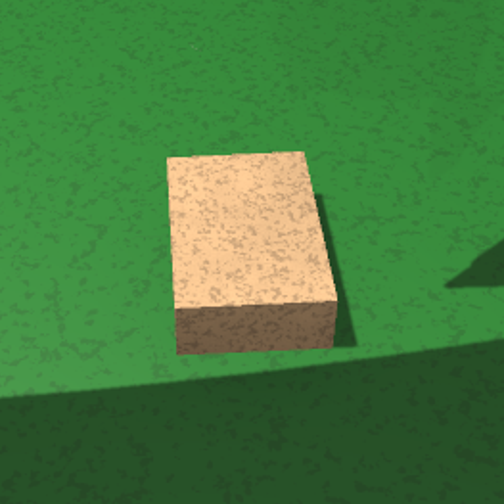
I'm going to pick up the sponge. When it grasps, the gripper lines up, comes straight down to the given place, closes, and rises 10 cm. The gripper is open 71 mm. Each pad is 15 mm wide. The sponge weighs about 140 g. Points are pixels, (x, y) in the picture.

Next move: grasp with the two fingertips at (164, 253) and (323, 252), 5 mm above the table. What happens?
It's held firmly, and lifts cleanly.
